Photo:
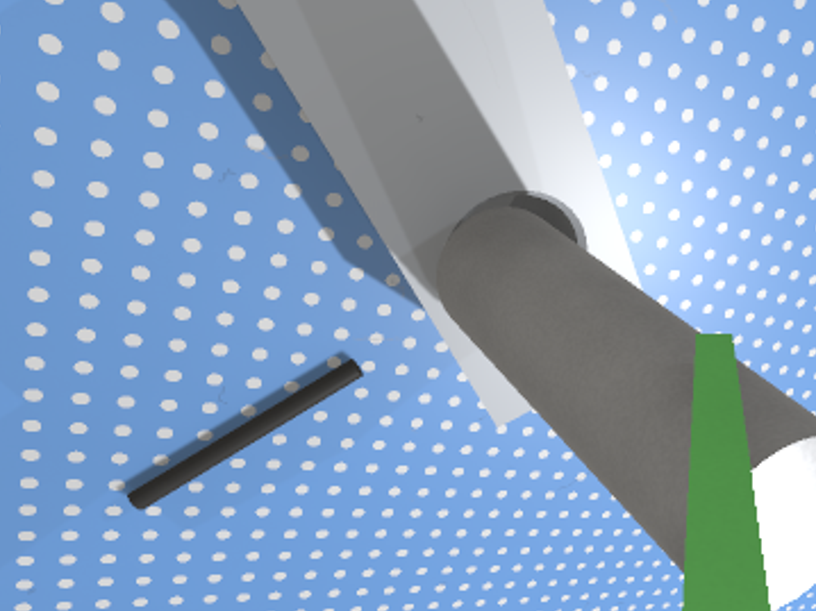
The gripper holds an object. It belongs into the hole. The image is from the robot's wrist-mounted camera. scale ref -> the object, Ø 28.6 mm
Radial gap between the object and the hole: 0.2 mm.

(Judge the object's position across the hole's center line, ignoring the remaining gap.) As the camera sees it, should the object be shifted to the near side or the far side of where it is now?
the far side
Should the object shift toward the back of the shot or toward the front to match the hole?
Toward the back
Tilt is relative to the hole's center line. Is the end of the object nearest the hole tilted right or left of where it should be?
left
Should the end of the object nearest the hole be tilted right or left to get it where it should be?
right
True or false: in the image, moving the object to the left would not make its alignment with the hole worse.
False
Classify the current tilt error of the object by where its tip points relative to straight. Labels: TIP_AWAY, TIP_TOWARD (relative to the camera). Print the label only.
TIP_AWAY
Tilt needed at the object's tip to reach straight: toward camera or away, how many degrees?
Toward, 5°
